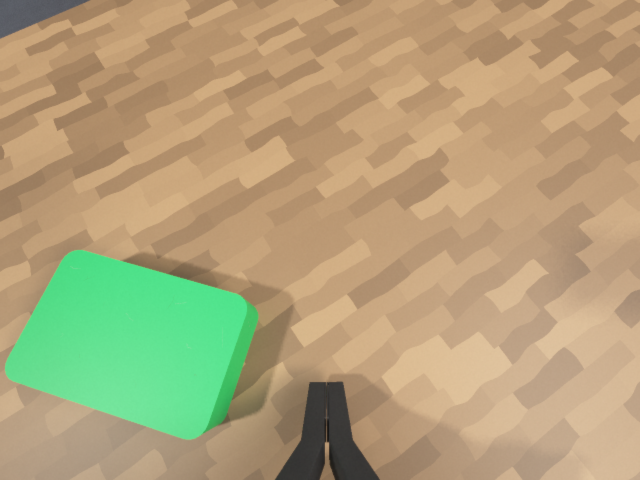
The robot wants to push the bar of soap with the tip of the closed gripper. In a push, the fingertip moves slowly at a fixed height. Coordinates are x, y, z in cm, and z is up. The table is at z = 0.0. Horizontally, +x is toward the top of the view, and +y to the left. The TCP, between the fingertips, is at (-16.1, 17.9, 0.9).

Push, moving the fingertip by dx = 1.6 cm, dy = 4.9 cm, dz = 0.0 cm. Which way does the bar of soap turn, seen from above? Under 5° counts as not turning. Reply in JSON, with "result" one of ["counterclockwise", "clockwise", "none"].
{"result": "none"}
